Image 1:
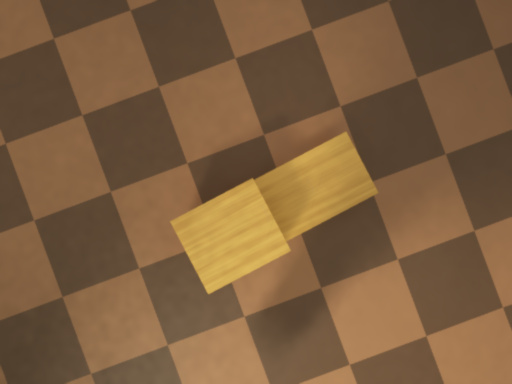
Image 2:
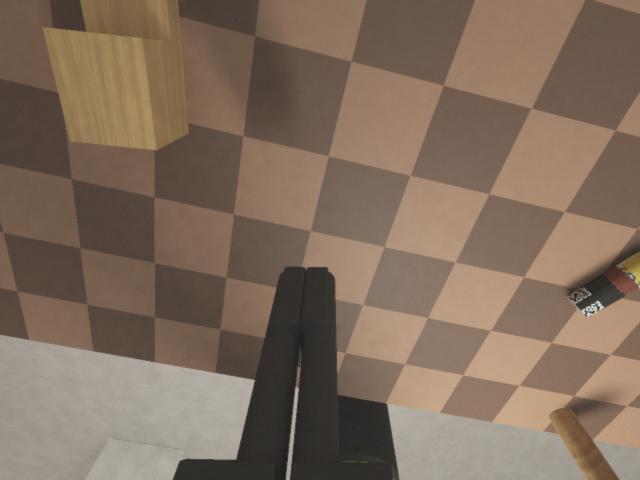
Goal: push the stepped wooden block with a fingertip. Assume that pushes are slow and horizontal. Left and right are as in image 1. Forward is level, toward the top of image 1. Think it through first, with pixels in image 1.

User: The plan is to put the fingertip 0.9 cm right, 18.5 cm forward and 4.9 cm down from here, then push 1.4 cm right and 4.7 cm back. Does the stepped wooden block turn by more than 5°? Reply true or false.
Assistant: Center of mass: (258, 217)
Path: (225, 103) to (252, 193)
Looking along the push, its line passes 0.1 cm left of the center of mass.
That leaves almost no lever to turn it.
Answer: false
